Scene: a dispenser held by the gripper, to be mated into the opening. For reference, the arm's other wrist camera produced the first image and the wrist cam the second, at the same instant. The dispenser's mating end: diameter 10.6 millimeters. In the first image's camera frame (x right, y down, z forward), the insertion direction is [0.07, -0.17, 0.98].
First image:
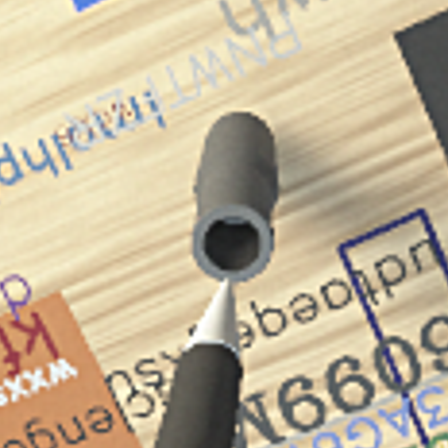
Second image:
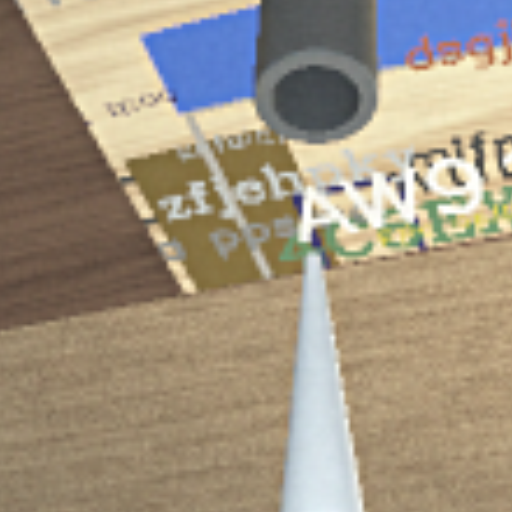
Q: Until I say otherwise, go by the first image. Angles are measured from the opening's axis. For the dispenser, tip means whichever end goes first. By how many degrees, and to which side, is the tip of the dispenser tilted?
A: 2° to the right

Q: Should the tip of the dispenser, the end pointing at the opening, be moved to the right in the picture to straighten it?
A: No

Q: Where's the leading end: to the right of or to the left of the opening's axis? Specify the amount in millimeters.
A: 0 mm
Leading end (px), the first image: (228, 284)

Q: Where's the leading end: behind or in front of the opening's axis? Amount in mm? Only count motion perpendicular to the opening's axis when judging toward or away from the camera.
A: 1 mm in front
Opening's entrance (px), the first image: (232, 244)

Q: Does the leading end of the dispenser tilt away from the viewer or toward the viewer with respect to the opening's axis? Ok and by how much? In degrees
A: 1° toward

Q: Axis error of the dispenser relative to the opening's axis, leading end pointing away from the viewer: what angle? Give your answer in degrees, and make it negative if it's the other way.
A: -1
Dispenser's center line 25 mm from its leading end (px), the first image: (219, 327)
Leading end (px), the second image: (312, 258)
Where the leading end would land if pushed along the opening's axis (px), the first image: (231, 240)
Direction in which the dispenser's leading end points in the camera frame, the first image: [0.11, -0.18, 0.98]
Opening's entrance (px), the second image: (315, 99)
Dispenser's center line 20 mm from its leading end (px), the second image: (316, 374)
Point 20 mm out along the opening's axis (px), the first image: (230, 269)
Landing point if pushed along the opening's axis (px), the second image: (316, 103)
